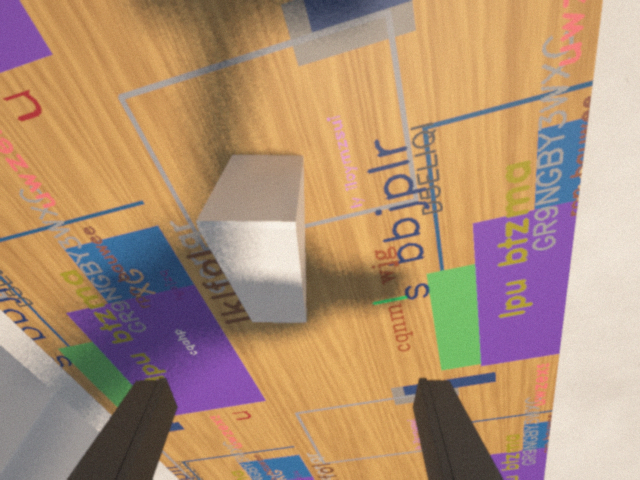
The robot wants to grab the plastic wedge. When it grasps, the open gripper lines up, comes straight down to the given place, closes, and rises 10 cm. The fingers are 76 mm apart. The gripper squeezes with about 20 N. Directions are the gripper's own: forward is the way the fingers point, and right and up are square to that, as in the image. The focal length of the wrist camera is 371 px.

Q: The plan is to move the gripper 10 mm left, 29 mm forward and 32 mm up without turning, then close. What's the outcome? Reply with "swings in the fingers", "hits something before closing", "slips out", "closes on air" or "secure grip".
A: secure grip

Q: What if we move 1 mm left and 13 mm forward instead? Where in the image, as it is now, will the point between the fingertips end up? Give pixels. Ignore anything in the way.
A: (292, 357)

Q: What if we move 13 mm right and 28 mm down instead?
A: (333, 439)
